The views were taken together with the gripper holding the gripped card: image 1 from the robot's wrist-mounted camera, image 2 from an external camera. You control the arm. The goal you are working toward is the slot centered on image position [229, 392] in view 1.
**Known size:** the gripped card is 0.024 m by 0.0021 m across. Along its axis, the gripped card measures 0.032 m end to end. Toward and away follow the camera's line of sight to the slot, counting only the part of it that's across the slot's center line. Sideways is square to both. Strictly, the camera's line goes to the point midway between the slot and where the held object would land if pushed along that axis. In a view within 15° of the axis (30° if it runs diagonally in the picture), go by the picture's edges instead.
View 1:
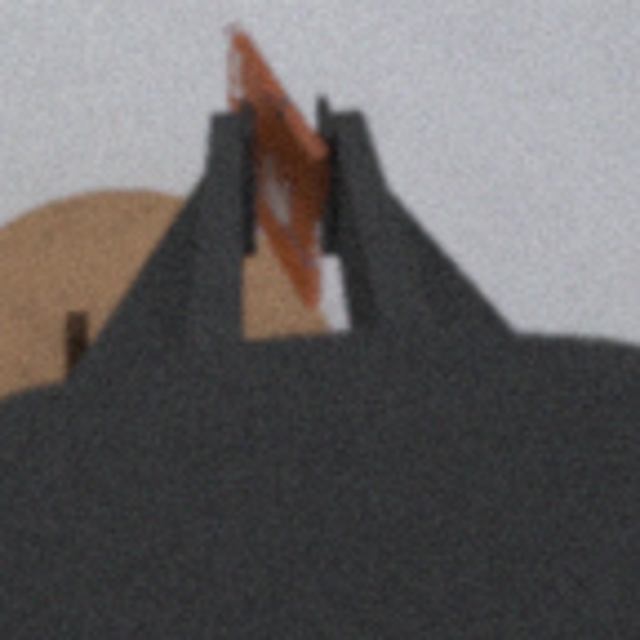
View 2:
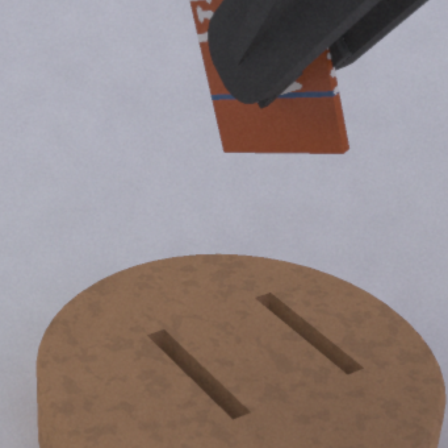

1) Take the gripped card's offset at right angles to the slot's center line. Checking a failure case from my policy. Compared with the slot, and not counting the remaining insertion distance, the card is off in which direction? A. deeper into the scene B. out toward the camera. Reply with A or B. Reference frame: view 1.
A
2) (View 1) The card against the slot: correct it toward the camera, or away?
toward the camera
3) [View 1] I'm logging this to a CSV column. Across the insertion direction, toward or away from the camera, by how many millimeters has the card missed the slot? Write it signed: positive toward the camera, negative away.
-14.3
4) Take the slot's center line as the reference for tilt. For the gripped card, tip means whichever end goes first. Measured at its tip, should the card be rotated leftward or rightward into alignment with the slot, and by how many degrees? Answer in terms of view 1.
Leftward, 14.2°
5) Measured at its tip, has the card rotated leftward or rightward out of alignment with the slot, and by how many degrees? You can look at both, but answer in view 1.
Rightward, 14.2°
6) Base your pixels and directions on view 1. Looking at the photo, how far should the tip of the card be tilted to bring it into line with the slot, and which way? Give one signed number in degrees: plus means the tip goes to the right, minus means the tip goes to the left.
-14.2°
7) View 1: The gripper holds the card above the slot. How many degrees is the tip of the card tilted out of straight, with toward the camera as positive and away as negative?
+10.5°
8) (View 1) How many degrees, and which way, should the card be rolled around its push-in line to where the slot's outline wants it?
21.9° clockwise.
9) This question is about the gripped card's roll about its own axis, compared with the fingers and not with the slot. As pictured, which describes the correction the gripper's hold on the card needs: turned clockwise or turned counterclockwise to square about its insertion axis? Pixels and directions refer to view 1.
It needs to be turned clockwise.
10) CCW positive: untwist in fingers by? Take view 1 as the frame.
-24.7°
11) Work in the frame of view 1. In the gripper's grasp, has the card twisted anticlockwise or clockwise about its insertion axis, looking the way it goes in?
Anticlockwise
